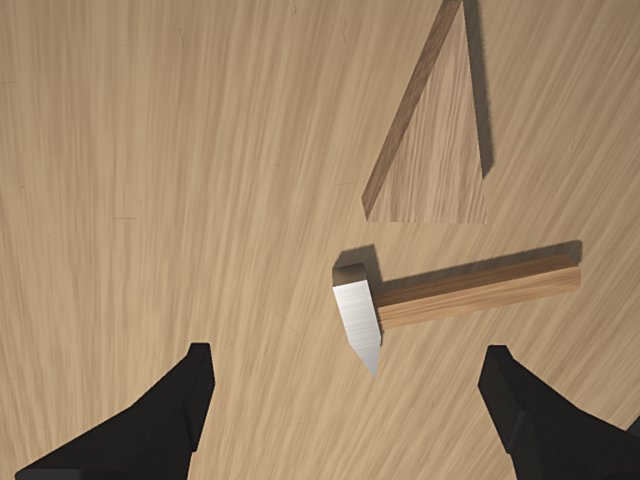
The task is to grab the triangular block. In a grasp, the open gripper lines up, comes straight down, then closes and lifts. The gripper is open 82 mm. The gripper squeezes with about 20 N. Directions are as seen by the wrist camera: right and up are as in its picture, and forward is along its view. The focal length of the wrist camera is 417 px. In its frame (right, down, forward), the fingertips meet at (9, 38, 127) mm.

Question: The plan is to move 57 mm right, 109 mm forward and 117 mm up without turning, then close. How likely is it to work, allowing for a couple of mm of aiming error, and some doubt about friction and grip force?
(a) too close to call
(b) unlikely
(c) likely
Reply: c

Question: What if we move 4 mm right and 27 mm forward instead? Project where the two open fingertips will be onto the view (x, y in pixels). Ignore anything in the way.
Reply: (242, 341) and (463, 343)

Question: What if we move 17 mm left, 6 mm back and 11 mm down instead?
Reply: (148, 409) and (430, 411)

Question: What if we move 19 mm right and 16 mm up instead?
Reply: (275, 312) and (543, 314)

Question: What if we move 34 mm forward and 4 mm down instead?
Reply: (235, 347) and (448, 349)
